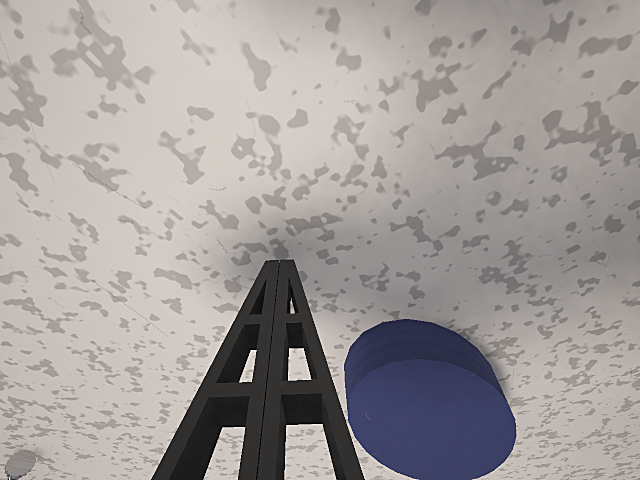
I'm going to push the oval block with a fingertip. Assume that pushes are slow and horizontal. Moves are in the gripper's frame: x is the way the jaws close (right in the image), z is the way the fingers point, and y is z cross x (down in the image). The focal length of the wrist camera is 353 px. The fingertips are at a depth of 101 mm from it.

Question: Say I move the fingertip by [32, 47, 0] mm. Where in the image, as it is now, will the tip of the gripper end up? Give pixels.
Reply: [378, 357]

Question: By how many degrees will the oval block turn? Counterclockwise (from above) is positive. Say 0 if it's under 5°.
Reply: 0
